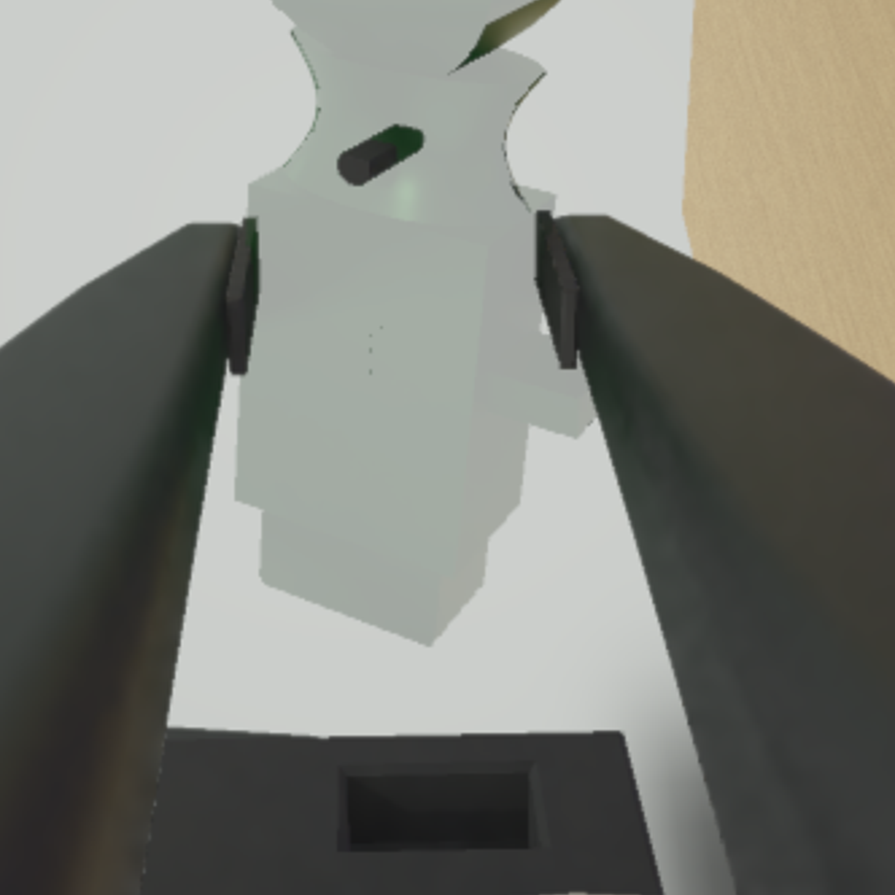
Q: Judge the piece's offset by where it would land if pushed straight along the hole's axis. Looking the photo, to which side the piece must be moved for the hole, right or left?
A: Right
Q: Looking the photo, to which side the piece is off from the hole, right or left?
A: Left
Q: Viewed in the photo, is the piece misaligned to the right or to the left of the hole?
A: Left
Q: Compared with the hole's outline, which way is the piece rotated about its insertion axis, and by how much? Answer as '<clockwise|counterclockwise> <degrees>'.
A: clockwise 28
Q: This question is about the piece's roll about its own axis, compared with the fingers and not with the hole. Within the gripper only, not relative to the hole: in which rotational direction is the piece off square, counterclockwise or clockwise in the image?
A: Clockwise
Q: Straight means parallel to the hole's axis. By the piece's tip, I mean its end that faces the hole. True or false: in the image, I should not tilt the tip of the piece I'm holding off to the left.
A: True
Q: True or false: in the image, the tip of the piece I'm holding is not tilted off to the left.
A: False
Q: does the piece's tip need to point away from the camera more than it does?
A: no
